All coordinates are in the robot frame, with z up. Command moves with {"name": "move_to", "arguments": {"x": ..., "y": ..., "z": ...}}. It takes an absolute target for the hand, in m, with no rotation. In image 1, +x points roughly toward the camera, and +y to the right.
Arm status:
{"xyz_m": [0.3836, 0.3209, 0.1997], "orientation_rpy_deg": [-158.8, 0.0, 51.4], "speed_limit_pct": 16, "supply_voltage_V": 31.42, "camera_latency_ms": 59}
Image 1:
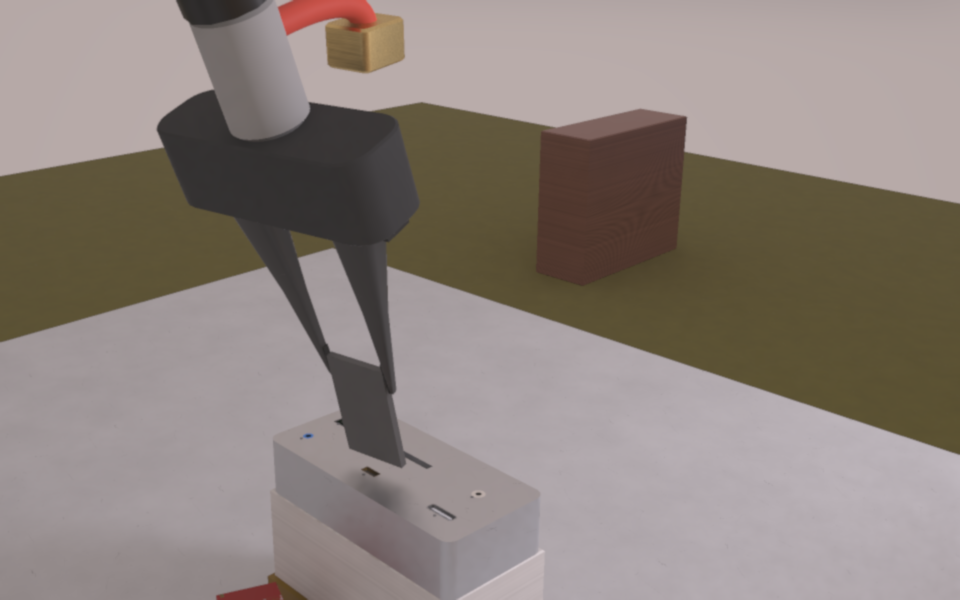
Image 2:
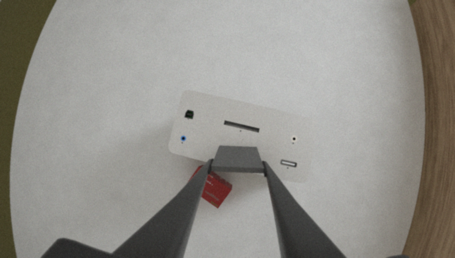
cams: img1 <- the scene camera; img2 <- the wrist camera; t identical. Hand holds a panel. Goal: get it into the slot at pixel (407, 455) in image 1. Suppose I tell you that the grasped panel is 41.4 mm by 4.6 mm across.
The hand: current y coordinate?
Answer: 0.3209
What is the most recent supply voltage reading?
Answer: 31.42 V
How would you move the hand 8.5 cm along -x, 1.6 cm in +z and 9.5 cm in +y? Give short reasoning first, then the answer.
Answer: Now at [0.3836, 0.3209, 0.1997]
Move by [-0.0850, 0.0950, 0.0160]
x: 0.3836 - 0.0850 = 0.2986
y: 0.3209 + 0.0950 = 0.4159
z: 0.1997 + 0.0160 = 0.2157
Answer: {"name": "move_to", "arguments": {"x": 0.2986, "y": 0.4159, "z": 0.2157}}
